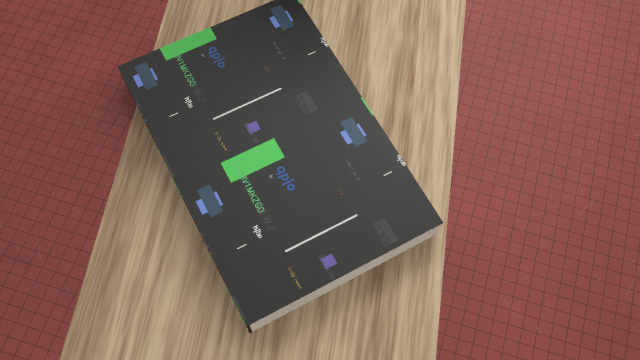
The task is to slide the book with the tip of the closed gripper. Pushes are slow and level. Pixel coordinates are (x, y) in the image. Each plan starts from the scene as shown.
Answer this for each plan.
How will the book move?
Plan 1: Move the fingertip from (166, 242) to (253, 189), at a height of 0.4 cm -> It slides, and turns counterclockwise by about 10° (seen from above).
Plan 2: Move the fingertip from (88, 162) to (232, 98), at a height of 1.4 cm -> It slides, and turns clockwise by about 25° (seen from above).
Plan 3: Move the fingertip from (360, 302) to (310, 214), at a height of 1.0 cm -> It slides along with almost no turn.
